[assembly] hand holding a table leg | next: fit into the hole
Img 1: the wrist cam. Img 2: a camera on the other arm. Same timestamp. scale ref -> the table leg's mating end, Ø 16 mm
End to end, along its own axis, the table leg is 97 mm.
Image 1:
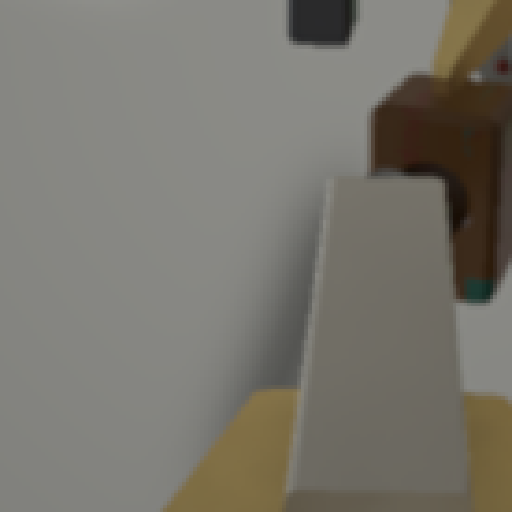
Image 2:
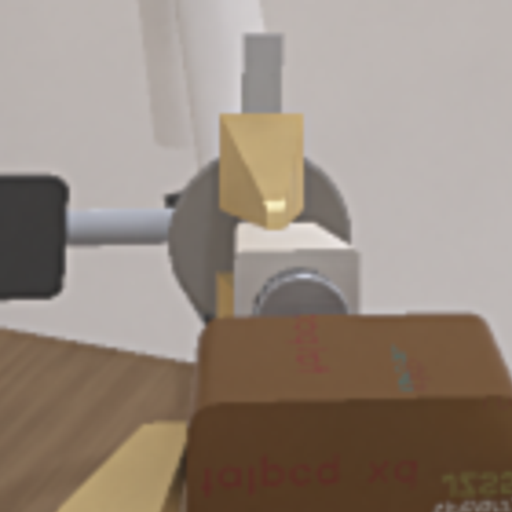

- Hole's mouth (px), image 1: (430, 201)
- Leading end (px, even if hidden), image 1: (386, 205)
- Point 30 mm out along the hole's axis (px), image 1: (381, 267)
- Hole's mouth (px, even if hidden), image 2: (331, 398)
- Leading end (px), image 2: (303, 324)
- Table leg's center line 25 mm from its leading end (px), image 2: (293, 302)
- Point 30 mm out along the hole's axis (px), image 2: (320, 304)
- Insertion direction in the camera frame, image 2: [0.10, 0.23, -0.97]
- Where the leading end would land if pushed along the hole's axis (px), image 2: (306, 367)
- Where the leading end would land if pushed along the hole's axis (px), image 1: (407, 180)
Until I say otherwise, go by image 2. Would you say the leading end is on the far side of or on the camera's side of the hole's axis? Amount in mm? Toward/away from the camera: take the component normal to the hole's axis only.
6 mm to the camera's side
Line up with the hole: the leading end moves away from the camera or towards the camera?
Away
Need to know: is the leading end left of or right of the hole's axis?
Left
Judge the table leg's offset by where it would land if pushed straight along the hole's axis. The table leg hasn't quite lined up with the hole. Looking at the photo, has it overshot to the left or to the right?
It has overshot to the left.
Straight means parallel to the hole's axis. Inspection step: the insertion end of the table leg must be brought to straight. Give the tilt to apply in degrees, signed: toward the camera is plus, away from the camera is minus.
-18°
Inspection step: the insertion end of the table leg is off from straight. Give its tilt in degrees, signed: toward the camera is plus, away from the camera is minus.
18°
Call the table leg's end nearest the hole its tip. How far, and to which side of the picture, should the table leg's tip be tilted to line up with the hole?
4° to the left
